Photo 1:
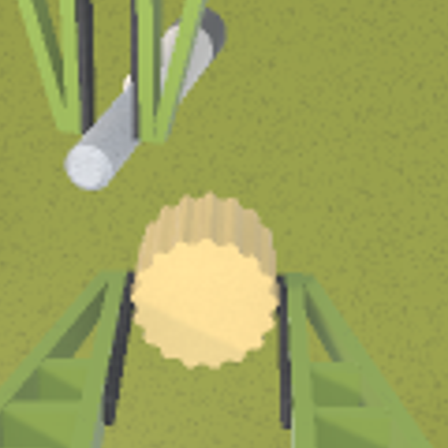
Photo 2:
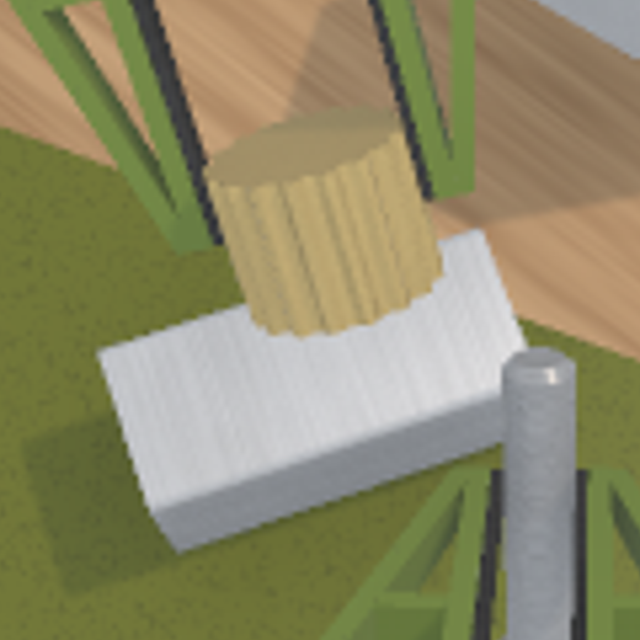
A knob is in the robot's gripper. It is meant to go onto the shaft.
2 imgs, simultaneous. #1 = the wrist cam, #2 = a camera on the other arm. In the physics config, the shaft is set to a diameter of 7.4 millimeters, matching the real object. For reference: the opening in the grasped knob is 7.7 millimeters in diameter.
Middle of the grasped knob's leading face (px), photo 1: (207, 256)
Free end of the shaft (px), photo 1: (86, 170)
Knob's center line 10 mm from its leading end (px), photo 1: (205, 286)
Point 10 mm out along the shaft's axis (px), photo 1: (63, 197)
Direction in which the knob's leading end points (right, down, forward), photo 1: [0.02, -0.46, 0.89]
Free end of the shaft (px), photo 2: (539, 357)
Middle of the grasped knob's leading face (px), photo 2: (347, 290)
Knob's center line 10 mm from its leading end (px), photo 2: (320, 200)
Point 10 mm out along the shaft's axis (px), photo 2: (538, 262)
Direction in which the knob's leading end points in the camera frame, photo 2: [0.21, 0.84, 0.49]
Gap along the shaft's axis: 2.7 mm
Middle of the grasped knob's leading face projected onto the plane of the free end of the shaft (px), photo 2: (348, 315)
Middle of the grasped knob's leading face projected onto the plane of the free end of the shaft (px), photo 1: (212, 248)

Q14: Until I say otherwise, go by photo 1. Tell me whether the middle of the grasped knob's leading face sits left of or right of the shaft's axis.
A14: Right

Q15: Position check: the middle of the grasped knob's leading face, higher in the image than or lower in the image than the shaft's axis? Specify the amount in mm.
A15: 10.7 mm lower

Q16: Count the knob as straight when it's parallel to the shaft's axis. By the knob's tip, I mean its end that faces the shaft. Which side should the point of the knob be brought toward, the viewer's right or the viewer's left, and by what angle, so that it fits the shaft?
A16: The viewer's right, 12°

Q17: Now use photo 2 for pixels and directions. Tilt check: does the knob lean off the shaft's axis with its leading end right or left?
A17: Right
